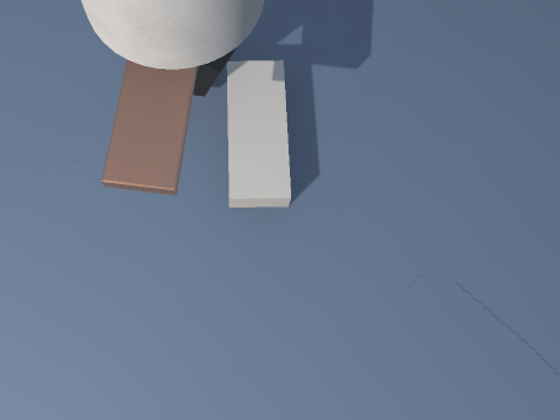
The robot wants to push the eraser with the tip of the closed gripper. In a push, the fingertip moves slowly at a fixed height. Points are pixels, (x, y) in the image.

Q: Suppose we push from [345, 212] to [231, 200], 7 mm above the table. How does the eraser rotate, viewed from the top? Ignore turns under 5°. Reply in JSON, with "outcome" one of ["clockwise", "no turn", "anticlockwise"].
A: {"outcome": "clockwise"}
